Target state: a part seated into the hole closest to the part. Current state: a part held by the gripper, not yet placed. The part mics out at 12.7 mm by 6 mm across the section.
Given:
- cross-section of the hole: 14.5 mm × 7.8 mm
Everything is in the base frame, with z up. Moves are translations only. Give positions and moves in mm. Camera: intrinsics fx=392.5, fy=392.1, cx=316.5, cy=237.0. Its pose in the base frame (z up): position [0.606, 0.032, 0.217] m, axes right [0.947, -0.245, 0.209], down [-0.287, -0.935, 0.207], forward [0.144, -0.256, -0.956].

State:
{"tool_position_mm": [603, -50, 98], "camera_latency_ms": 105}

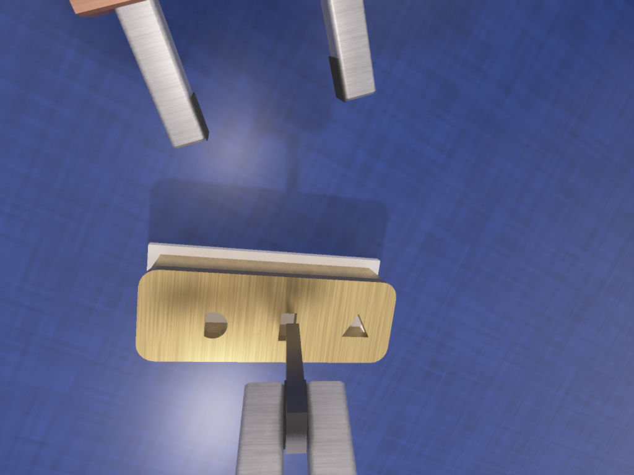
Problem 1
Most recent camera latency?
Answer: 105 ms
